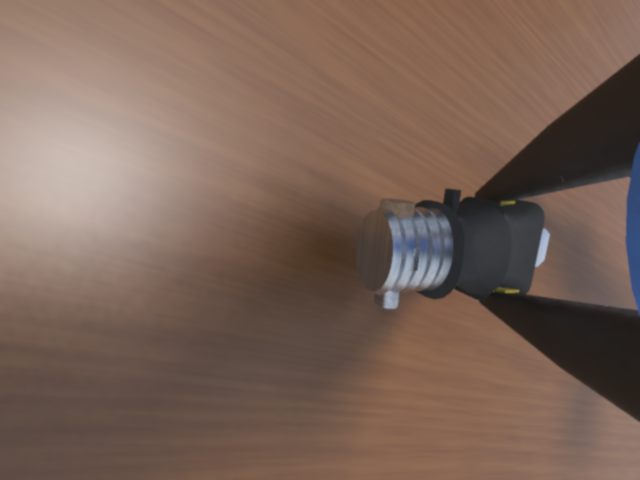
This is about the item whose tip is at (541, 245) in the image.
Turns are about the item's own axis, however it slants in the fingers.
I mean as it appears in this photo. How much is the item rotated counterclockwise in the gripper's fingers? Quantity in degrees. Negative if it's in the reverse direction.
-16
